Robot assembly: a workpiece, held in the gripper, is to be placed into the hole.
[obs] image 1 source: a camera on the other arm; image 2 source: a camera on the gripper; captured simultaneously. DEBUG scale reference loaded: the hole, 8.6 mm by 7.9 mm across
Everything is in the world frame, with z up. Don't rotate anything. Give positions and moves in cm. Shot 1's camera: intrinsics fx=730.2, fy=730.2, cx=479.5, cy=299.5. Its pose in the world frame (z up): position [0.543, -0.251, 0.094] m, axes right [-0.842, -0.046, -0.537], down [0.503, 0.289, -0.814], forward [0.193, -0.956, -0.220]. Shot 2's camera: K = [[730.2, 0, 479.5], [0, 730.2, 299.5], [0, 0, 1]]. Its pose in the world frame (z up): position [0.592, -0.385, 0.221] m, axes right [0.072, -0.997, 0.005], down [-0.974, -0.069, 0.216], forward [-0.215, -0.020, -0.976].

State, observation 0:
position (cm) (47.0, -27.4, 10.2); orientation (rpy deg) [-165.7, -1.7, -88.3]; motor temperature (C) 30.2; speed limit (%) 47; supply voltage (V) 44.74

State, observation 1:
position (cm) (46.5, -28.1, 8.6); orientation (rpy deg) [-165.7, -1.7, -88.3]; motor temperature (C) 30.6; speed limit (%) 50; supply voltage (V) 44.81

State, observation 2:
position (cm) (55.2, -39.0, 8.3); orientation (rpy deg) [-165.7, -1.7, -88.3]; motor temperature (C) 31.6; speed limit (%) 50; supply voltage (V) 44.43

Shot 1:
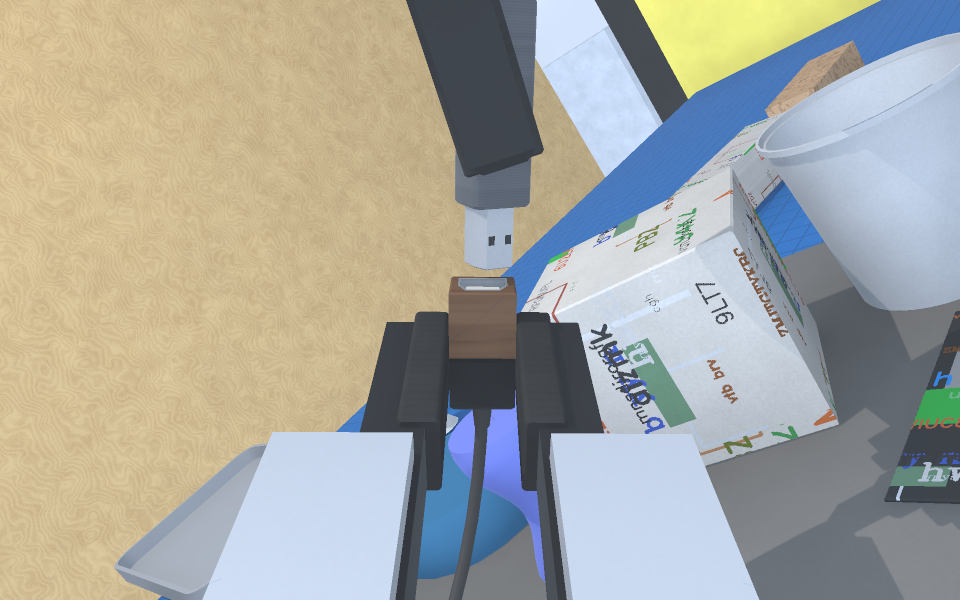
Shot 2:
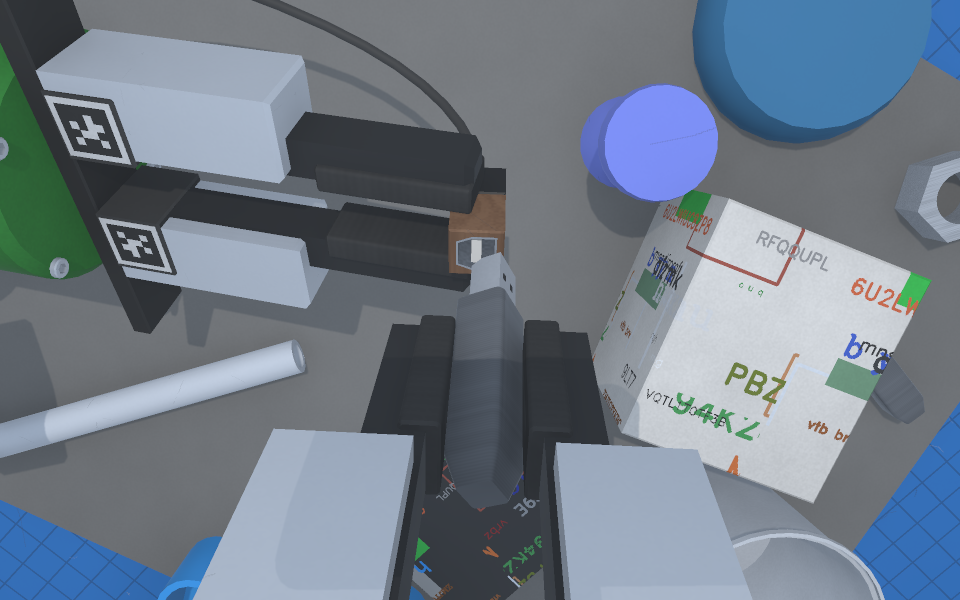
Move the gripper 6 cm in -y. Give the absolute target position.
(55.2, -45.0, 8.3)

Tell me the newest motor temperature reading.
31.6 C

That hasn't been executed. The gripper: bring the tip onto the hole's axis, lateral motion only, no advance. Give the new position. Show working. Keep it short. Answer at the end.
Now at (55.2, -39.0, 8.3)
Move by (0.1, 0.4, 0.1)
x: 55.2 + 0.1 = 55.3
y: -39.0 + 0.4 = -38.6
z: 8.3 + 0.1 = 8.4
=> (55.3, -38.6, 8.4)

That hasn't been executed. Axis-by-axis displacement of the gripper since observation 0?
(8.2, -11.6, -1.9)

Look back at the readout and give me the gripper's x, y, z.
(55.2, -39.0, 8.3)
